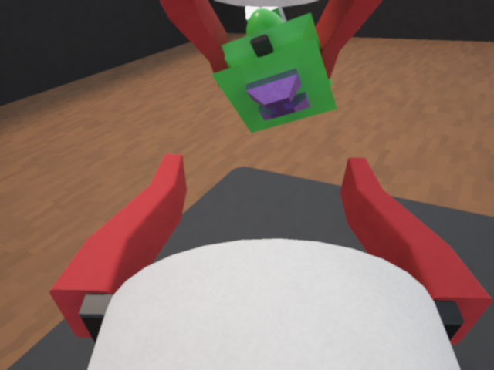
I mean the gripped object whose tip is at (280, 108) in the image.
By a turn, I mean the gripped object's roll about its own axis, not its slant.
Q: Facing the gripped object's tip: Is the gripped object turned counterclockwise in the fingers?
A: yes

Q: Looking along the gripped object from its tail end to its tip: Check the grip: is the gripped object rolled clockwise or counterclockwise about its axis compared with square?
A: clockwise
